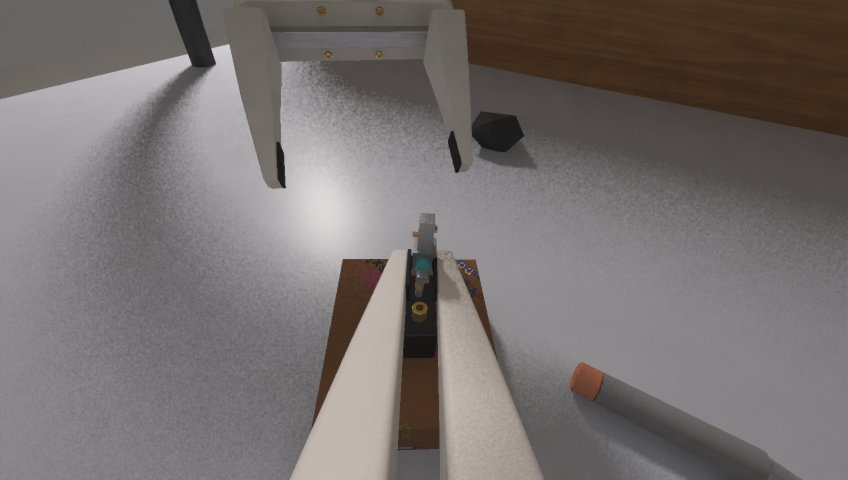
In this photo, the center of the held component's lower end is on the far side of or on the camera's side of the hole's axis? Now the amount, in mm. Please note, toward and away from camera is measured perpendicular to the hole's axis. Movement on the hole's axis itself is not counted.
0 mm

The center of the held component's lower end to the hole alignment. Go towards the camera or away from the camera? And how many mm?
0 mm

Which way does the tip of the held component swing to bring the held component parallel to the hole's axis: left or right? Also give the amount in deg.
Right, 2 deg

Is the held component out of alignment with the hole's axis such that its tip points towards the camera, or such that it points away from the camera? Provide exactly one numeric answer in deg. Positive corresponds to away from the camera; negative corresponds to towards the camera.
-1

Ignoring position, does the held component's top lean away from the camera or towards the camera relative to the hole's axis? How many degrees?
Away, 1 deg

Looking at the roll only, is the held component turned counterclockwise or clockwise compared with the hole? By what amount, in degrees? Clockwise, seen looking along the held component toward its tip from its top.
Can't tell exactly from this view: somewhere between 8 deg clockwise and 30 deg counterclockwise. I'd look again from closer, or from another side.
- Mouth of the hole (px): (419,307)
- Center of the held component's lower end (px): (418,294)
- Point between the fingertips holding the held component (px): (422,256)
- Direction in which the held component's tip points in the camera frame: [-0.09, 0.73, 0.67]
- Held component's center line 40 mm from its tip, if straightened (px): (422,232)
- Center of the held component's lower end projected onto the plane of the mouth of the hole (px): (417,307)
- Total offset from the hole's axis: 1 mm
